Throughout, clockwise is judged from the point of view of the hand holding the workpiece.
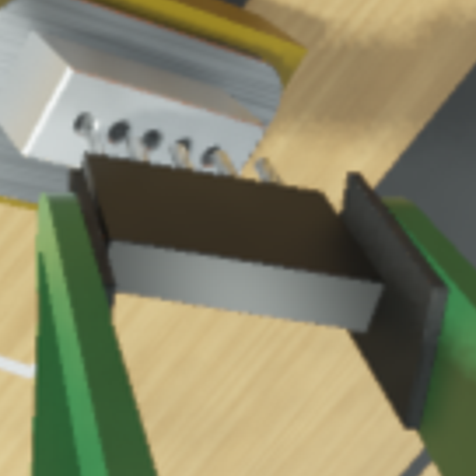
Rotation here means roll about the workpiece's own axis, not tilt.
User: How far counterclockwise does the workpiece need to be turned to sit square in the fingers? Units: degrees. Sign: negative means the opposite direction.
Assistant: +10
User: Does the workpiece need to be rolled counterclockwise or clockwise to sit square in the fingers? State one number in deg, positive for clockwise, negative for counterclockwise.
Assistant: -10
